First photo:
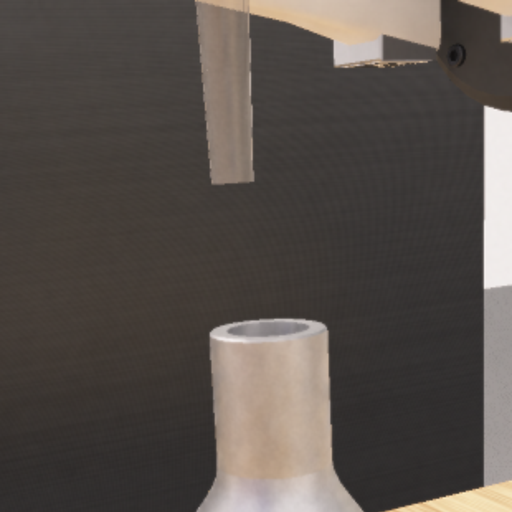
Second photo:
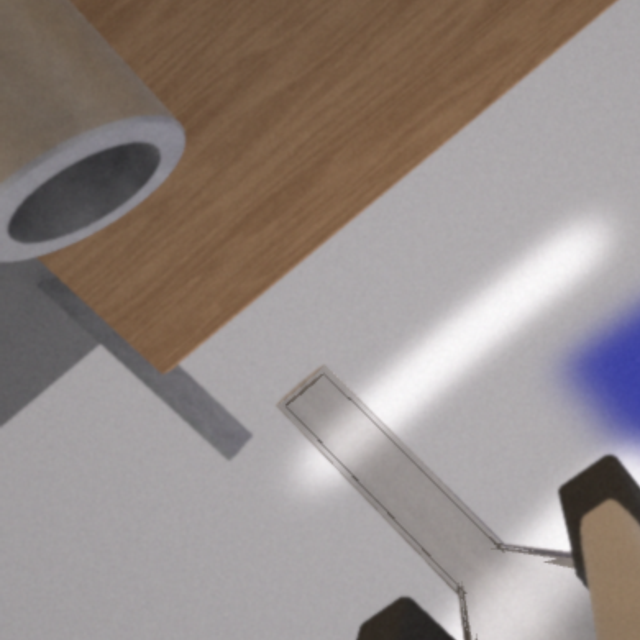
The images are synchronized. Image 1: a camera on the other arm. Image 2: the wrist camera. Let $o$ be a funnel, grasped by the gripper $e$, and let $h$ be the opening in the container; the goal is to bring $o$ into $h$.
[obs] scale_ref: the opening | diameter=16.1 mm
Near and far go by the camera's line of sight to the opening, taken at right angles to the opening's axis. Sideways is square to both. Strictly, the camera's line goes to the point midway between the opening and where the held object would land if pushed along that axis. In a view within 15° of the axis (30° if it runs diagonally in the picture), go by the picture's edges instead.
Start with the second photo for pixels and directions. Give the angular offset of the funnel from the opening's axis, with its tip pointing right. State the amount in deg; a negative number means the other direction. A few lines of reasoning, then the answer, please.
Tip at (300, 384)
50 mm back along its center line: (537, 625)
If it were straight, that would be at (537, 625)
The difference has a component of 0.0 px left
At about 6.89 px/mm, that's 0.0 / 6.89 = 0.0 mm
Its back end leans asin(0.0 / 50) = 0° that way
=> 0
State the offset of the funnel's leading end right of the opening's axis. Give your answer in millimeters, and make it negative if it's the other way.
1.6
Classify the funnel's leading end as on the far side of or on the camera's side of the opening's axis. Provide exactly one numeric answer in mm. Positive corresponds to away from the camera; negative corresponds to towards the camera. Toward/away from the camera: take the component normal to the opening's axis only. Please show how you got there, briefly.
The second photo: tip at (300, 384), opening at (90, 193)
The first photo: tip at (232, 182), opening at (268, 328)
Let g be the gap along the axis, d the offset away from the second photo's camera, and s the offset to the right in the second photo
s ≈ 1.6 mm
In the second photo it looks 28.4 mm out along the axis: 0.95 g + 0.32 d = 28.4
In the first photo it looks -5.2 mm across the axis (right is positive): -0.99 d + 0.11 s = -5.2
Solving: g = 28.1 mm, d = 5.4 mm
=> 5.4
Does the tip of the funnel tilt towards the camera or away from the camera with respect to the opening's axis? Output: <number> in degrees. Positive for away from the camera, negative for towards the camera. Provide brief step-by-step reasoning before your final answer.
Tip at (300, 384)
50 mm back along its center line: (537, 625)
If it were straight, that would be at (537, 625)
The difference has a component of 0.0 px towards the camera
At about 4.04 px/mm, that's 0.0 / 4.04 = 0.0 mm
Its back end leans asin(0.0 / 50) = 0° that way
=> 0
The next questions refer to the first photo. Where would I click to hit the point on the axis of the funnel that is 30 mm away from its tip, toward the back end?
(222, 10)
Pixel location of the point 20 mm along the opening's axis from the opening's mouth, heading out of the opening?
(262, 224)
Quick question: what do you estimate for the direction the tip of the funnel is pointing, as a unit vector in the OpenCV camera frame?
[0.06, 0.97, 0.24]
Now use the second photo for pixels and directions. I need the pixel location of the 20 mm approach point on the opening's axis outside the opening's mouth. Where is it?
(239, 342)
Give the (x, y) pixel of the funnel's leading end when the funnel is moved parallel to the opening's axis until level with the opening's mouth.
(117, 199)
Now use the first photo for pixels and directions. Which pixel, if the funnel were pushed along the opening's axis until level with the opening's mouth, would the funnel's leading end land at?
(240, 332)
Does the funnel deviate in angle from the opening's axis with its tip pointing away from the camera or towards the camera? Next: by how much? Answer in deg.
0°
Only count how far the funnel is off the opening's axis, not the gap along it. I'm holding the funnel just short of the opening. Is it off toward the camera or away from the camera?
It's off toward the camera.
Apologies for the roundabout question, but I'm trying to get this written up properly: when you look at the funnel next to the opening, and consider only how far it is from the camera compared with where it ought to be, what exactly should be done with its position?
Move it farther from the camera
